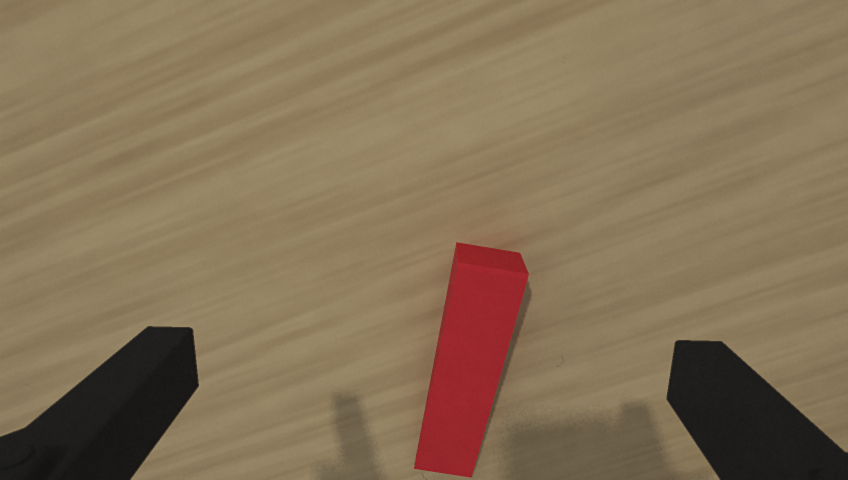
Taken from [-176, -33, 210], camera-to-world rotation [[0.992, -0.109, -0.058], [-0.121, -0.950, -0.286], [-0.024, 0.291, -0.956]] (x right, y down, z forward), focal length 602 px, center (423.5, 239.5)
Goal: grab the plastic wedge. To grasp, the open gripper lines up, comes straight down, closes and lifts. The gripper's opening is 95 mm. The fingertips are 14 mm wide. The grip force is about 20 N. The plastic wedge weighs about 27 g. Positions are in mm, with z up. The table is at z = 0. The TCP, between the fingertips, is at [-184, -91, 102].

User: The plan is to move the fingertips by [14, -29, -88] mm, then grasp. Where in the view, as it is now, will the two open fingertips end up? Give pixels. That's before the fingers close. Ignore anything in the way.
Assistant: [348, 308] and [618, 315]

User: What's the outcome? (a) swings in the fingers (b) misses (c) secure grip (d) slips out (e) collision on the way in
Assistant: c

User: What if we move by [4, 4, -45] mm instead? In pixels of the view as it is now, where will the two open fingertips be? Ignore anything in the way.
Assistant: [269, 262] and [622, 271]

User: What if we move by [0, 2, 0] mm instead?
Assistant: [193, 347] and [670, 360]

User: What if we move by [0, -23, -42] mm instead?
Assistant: [273, 359] and [614, 368]
